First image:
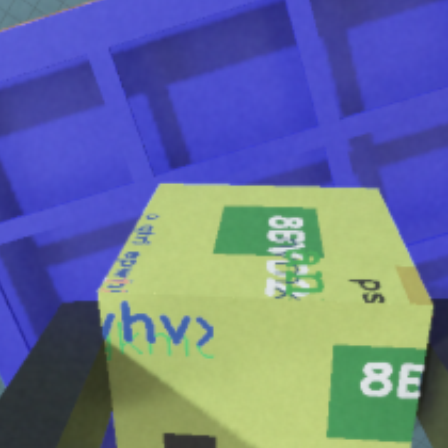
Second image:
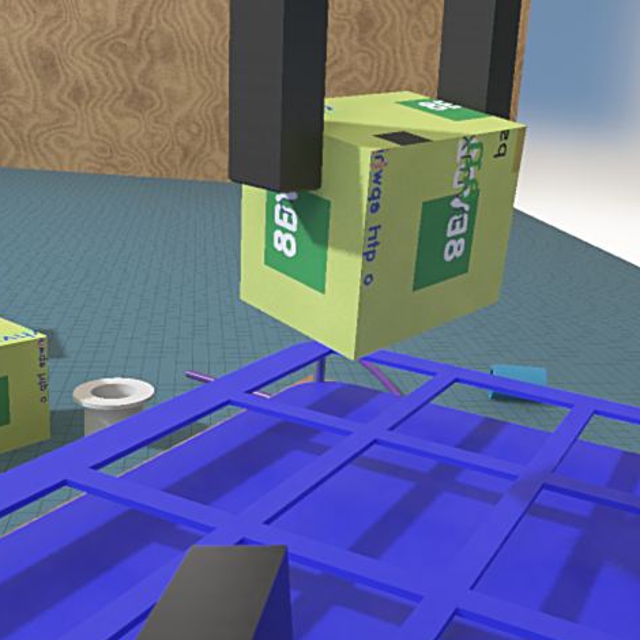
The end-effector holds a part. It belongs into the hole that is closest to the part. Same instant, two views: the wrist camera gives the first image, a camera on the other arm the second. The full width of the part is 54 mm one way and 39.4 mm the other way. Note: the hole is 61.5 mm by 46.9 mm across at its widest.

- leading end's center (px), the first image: (265, 255)
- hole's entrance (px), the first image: (260, 229)
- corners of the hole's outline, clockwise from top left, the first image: (160, 195), (324, 146), (355, 262), (200, 307)
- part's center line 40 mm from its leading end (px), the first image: (261, 364)
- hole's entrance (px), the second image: (401, 497)
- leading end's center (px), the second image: (374, 300)
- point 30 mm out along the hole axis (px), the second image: (411, 392)
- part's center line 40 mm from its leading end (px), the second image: (389, 146)
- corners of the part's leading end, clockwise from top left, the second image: (240, 298), (391, 254), (498, 301), (353, 360)
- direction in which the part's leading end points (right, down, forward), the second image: [-0.13, 0.89, 0.43]
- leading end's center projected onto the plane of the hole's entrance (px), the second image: (360, 484)
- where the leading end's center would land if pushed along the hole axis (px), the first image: (251, 197)
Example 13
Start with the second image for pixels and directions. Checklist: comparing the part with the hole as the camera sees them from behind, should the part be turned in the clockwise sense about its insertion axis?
No
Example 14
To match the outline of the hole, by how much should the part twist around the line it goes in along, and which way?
Anticlockwise, 16.5°.
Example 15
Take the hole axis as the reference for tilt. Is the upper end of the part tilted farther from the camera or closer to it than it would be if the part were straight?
closer
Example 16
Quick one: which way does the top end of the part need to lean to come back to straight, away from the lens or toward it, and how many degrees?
Away from the lens, 9.8°
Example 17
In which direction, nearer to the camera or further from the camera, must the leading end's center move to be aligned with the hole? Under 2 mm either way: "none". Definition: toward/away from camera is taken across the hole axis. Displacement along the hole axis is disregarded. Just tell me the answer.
nearer
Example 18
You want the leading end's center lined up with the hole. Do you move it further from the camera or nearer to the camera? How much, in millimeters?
nearer, 6 mm
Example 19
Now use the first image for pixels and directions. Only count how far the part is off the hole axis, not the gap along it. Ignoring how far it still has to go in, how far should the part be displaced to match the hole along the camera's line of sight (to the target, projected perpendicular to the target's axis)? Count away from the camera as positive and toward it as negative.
+13 mm
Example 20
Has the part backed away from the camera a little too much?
No
